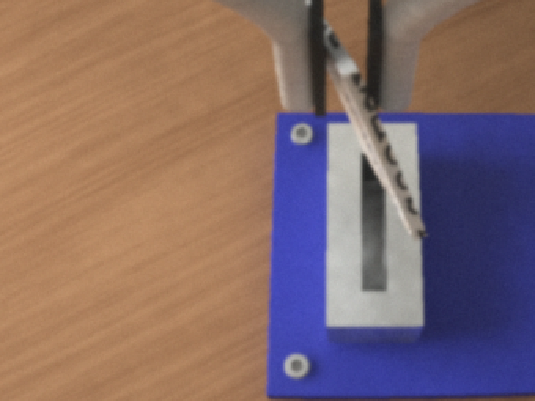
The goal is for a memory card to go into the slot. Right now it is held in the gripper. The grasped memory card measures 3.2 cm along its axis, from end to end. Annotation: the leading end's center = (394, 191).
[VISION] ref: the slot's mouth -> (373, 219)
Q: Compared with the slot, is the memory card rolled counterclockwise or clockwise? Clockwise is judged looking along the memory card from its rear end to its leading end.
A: counterclockwise

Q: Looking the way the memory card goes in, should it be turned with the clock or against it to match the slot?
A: With it

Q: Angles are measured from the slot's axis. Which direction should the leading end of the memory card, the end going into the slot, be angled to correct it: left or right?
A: left

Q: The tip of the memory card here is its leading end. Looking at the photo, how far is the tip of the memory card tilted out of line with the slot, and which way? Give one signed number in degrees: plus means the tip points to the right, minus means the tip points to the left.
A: 22.0°

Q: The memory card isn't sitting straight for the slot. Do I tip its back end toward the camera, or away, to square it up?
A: Toward

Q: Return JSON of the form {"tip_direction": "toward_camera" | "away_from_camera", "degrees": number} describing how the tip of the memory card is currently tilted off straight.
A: {"tip_direction": "toward_camera", "degrees": 20.3}

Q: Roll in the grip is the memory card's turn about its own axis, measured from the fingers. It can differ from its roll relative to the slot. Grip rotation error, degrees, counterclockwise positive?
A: +18.0°

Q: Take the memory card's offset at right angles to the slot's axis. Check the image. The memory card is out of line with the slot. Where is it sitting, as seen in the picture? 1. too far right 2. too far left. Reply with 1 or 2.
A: 1

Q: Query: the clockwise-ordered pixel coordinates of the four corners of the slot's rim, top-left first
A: (360, 152), (384, 152), (387, 291), (361, 291)

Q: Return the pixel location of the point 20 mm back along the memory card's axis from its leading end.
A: (353, 97)

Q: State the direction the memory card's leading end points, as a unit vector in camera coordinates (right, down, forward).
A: [0.33, 0.69, 0.64]

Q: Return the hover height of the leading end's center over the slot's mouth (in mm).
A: 13.2 mm

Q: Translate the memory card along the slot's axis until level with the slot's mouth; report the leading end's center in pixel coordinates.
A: (389, 220)

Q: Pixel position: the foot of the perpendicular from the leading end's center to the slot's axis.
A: (376, 190)
